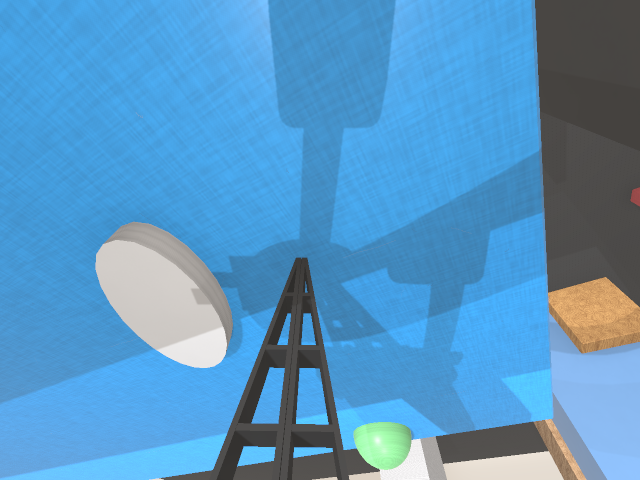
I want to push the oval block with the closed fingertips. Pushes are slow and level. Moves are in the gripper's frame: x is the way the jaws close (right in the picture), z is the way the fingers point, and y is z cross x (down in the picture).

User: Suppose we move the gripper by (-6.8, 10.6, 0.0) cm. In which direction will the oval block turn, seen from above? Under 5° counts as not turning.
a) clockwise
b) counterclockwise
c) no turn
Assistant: c

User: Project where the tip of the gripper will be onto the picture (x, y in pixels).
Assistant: (215, 370)
